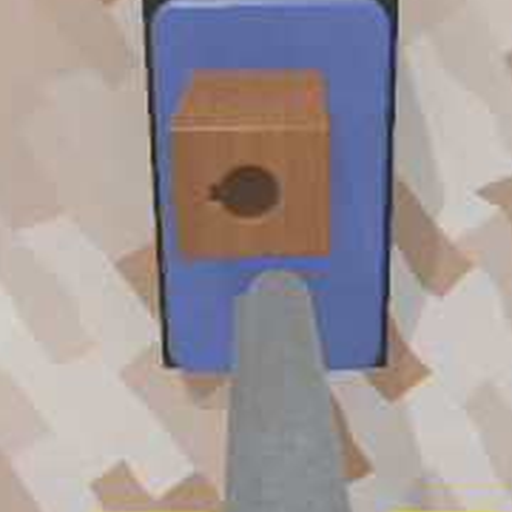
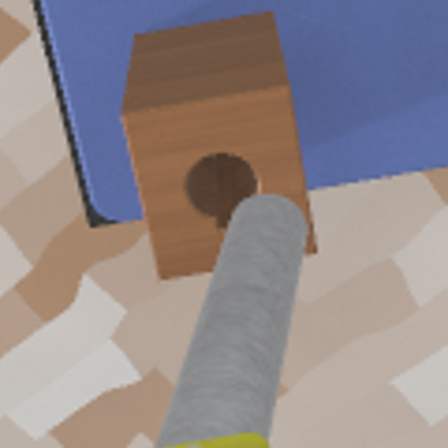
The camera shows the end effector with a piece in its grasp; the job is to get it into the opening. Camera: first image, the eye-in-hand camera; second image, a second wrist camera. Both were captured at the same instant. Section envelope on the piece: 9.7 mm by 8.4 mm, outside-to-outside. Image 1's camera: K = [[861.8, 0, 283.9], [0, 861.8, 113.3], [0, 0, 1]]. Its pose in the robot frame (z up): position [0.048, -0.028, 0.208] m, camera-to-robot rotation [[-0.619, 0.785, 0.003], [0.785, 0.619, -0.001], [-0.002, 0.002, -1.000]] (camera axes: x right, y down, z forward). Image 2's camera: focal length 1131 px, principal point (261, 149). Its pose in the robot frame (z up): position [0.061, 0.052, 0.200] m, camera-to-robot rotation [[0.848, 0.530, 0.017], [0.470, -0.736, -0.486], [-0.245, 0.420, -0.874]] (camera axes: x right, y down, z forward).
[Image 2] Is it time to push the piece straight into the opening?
Not yet. Swing the piece's back end 9.8° right, pivoting on its tip. Move the piece 5.1 mm left and 5.0 mm away from the camera. Then slide it straight in.
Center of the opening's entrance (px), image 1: (248, 194)
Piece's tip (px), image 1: (277, 299)
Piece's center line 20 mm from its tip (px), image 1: (283, 365)
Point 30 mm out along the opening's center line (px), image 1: (239, 292)
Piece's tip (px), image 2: (269, 227)
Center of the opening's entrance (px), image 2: (222, 187)
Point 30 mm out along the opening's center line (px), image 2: (228, 308)
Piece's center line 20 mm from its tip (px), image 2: (244, 322)
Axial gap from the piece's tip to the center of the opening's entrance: 22.1 mm
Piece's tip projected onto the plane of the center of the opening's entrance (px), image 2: (258, 148)
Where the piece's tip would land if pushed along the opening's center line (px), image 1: (278, 226)

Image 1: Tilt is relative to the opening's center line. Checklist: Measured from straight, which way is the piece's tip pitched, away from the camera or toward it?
The tip is pitched 9.8° away from the camera.

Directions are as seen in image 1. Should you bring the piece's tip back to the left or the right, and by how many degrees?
The right, 1.6°

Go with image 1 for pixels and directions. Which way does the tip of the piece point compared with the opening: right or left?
Left
